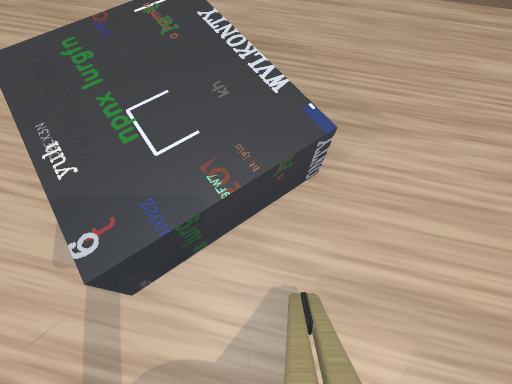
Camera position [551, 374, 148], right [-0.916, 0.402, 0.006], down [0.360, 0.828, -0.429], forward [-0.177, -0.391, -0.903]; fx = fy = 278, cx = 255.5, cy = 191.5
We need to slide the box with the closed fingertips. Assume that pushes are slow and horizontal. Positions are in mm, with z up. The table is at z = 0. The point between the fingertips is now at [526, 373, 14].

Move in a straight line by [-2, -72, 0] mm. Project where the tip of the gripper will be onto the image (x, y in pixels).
[244, 168]

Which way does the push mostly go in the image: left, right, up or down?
up

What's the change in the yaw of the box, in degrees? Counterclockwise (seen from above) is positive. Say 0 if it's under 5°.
6
